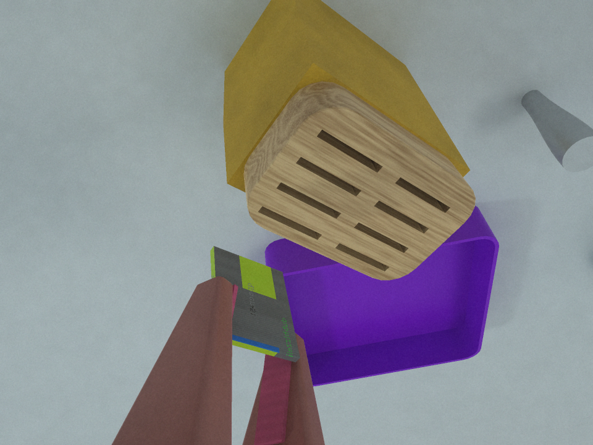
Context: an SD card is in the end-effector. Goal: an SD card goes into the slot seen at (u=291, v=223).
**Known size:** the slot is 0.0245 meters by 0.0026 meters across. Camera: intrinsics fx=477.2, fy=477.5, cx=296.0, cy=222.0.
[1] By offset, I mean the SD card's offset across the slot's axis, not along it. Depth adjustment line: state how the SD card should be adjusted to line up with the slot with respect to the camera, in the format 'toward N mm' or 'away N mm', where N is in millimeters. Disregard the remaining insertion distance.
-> away 2.3 mm
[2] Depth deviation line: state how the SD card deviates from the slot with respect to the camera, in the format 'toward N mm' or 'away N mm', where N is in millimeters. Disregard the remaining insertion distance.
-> toward 2.3 mm
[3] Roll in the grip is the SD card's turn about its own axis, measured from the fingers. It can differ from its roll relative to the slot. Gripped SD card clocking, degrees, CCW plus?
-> +18.7°
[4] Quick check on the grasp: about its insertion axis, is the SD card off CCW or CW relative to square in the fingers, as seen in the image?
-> CCW
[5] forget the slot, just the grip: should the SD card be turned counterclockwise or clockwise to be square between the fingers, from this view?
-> clockwise
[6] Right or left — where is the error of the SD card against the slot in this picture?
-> Left
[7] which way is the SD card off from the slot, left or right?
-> left
